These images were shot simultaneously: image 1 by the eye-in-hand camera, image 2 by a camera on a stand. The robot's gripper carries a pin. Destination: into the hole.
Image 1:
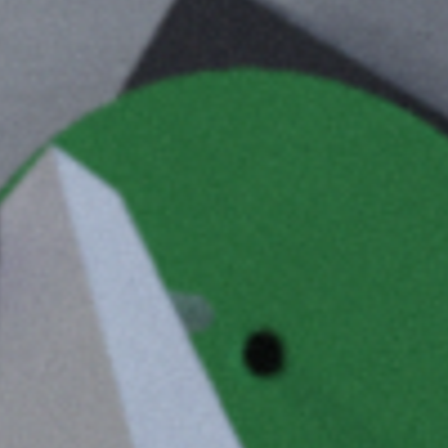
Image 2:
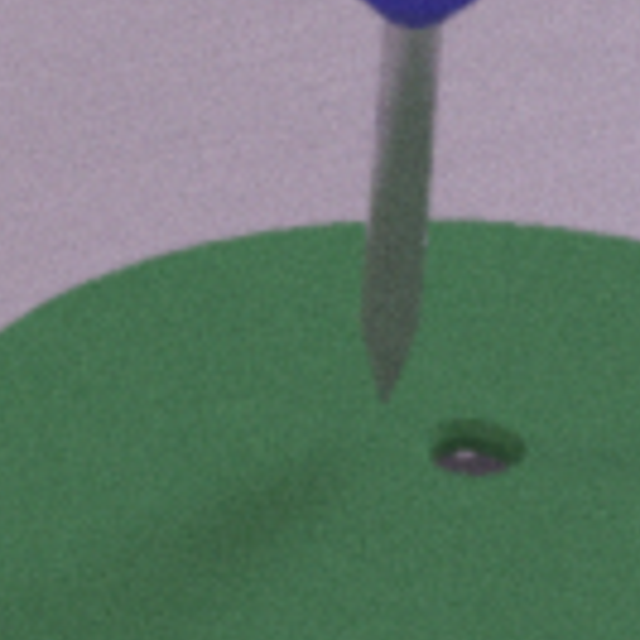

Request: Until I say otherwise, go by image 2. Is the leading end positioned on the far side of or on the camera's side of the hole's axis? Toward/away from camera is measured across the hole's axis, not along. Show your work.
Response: Image 2: leading end at (383, 401), hole at (471, 446)
Image 1: leading end at (213, 315), hole at (259, 354)
Let g be the gap along the axis, d the offset away from image 2's camera, and s the offset to the right in image 2
s ≈ -5.5 mm
In image 2 it looks 2.3 mm out along the axis: 0.85 g + 0.52 d = 2.3
In image 1 it looks -3.9 mm across the axis (down is positive): -0.81 d + 0.58 s = -3.9
Solving: g = 2.2 mm, d = 0.9 mm
Final answer: Far side

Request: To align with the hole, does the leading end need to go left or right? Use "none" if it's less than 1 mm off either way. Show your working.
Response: Leading end at (383, 401), hole at (471, 446)
Gap along the axis ≈ 2.3 mm
Pushed straight in, it lands at (381, 433)
Its miss has a component of 91.4 px left
Scale that way ≈ 16.55 px/mm
Offset = 91.4 / 16.55 = 5.5 mm
Final answer: Right
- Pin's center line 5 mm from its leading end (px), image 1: (195, 314)
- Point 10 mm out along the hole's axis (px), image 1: (224, 354)
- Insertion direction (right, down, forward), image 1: [0.44, 0.12, 0.89]
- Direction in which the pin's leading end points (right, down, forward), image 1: [0.43, 0.12, 0.89]
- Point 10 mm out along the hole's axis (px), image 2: (484, 304)
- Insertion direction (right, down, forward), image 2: [-0.02, 0.82, 0.57]
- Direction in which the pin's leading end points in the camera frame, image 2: [-0.02, 0.82, 0.57]
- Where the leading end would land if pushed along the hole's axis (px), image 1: (221, 315)

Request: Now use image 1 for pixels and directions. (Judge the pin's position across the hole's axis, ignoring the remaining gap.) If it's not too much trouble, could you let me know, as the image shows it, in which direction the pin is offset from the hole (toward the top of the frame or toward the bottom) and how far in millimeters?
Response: Toward the top of the frame, 3.8 mm

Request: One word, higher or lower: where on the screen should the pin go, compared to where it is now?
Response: lower

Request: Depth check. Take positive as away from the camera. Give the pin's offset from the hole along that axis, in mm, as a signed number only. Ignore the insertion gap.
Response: +4.1

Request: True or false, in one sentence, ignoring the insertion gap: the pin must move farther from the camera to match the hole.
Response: False, it must not move farther from the camera.
